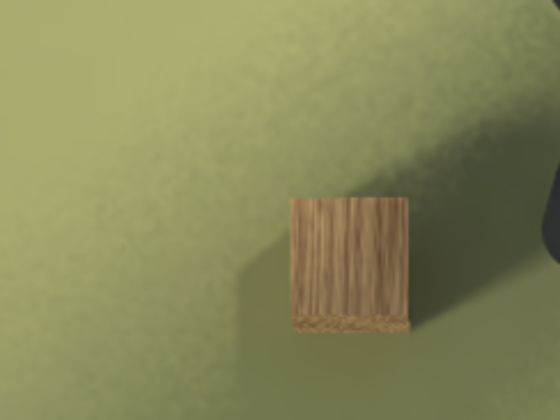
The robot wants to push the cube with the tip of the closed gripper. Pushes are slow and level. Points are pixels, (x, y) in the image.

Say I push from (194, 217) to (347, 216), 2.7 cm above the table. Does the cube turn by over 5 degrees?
Yes.

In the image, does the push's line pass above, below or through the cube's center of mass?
Above it

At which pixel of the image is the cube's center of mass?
(350, 266)

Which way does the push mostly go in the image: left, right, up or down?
right
